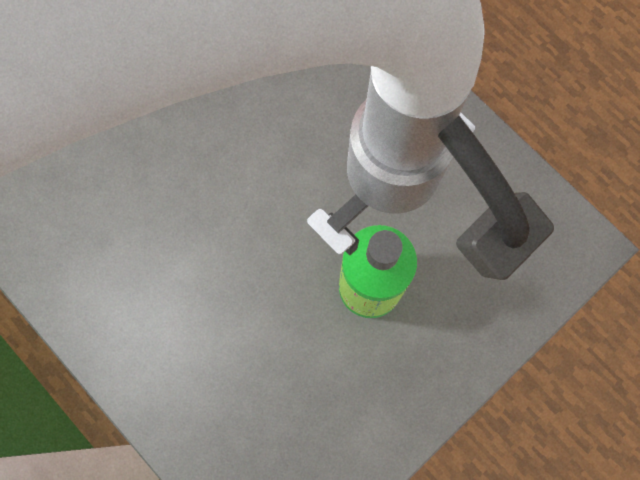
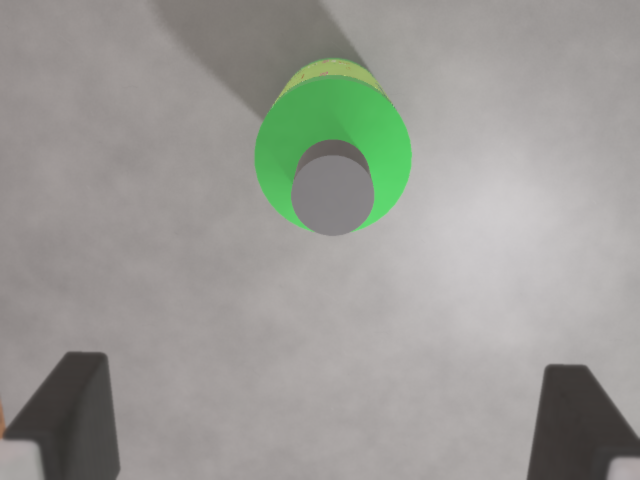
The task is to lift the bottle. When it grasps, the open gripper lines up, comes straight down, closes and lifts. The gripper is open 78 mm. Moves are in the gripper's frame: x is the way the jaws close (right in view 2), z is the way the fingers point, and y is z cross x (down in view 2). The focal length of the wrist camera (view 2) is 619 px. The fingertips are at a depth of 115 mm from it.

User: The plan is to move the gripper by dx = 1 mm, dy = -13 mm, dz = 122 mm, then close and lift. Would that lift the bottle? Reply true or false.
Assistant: true
